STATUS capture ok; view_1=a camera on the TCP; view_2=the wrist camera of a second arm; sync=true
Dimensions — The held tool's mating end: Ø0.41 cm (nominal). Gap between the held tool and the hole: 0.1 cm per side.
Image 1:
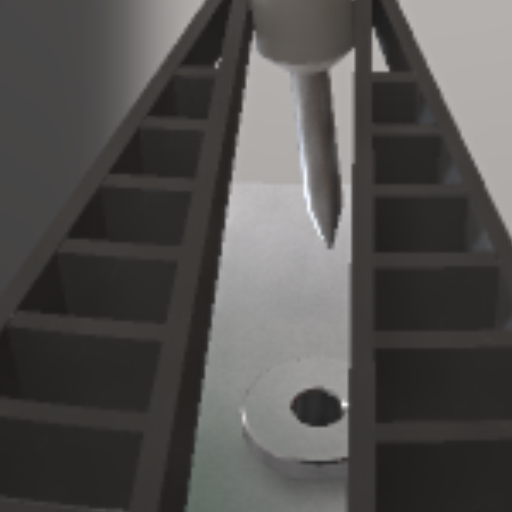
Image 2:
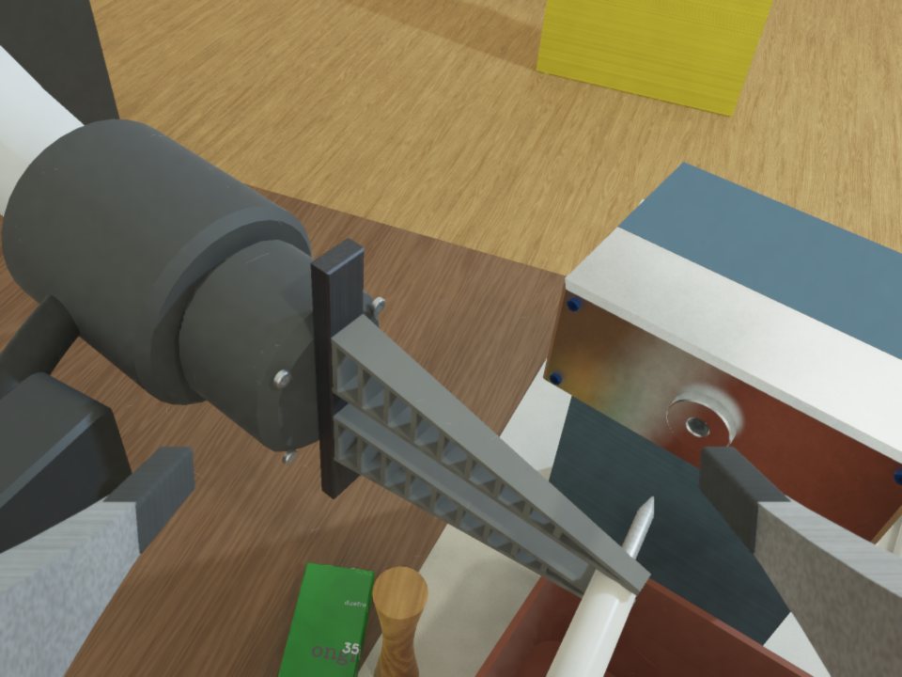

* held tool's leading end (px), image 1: (329, 247)
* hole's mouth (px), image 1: (318, 407)
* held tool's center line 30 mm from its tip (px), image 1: (303, 10)
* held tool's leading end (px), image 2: (652, 497)
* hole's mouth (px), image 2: (697, 427)
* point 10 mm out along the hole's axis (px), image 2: (682, 449)
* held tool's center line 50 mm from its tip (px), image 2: (584, 653)
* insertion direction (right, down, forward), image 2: [0.60, -0.55, 0.58]
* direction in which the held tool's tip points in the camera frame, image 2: [0.48, -0.55, 0.69]
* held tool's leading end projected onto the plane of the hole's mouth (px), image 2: (697, 432)
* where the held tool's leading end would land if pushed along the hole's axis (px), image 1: (332, 404)
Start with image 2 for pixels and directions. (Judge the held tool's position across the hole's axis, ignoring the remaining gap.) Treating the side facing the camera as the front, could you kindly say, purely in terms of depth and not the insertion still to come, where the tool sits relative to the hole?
Behind it
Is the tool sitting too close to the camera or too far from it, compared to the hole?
Too far
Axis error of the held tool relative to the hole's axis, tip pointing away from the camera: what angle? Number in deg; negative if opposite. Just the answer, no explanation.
5.6
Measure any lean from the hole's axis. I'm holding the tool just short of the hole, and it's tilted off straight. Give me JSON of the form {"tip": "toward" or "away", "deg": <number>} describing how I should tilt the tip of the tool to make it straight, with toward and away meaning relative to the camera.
{"tip": "toward", "deg": 5.6}
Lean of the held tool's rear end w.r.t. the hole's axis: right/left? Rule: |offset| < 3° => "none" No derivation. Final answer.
right
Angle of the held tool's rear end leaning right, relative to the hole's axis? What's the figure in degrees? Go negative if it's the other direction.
7.6
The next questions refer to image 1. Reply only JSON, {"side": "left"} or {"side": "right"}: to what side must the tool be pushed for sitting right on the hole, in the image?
{"side": "left"}
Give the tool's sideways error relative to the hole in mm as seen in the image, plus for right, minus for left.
+2 mm
